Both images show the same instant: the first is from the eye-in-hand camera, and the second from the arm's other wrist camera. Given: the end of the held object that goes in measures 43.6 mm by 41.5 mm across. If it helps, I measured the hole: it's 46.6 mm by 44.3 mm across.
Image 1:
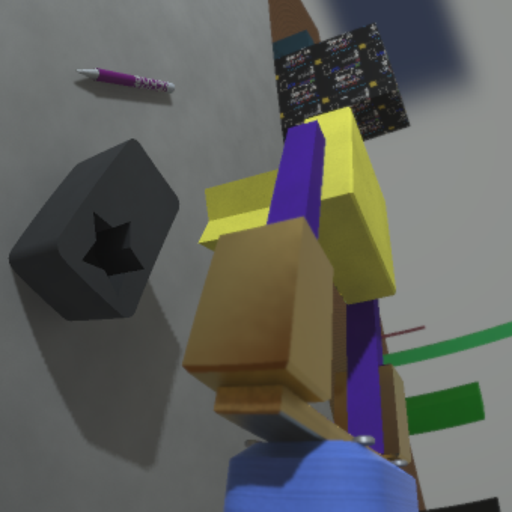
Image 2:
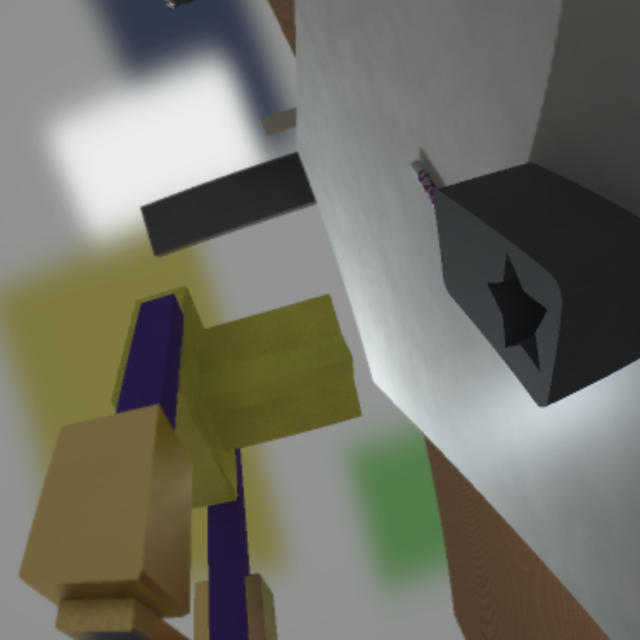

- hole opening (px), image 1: [114, 251]
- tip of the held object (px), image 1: [224, 233]
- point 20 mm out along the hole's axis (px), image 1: [138, 246]
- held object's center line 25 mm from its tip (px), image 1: [271, 223]
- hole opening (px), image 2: [516, 313]
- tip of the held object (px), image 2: [344, 354]
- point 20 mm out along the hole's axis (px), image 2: [473, 329]
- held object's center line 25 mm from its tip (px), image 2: [276, 373]
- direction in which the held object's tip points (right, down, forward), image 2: [0.95, -0.27, -0.14]
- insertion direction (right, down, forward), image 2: [0.94, -0.30, -0.16]
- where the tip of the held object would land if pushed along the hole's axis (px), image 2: [513, 294]
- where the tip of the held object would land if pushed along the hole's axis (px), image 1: [123, 257]
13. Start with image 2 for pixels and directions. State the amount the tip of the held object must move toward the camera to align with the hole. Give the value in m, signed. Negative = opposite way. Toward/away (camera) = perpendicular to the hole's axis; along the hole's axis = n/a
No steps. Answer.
-0.0029
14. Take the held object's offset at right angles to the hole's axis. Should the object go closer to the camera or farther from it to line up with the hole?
Farther
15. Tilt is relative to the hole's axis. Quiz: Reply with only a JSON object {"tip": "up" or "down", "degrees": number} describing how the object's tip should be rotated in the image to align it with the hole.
{"tip": "up", "degrees": 2}
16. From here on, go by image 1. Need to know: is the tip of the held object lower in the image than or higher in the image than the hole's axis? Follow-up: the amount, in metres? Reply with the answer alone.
0.0041 m lower
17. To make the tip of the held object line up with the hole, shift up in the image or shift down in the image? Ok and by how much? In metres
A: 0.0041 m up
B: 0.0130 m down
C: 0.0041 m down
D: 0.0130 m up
A
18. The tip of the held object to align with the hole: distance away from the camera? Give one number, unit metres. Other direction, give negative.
-0.0063
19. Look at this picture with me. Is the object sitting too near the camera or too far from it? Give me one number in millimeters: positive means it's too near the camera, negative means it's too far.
-6.3 mm
